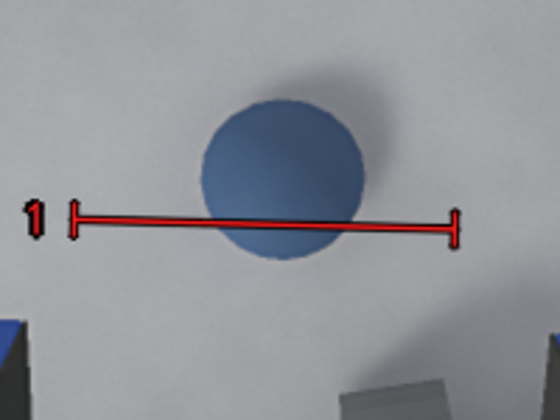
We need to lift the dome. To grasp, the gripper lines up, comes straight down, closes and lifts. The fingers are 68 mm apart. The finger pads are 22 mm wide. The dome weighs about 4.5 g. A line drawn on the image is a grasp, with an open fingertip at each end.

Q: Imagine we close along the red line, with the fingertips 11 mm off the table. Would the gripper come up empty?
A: Yes
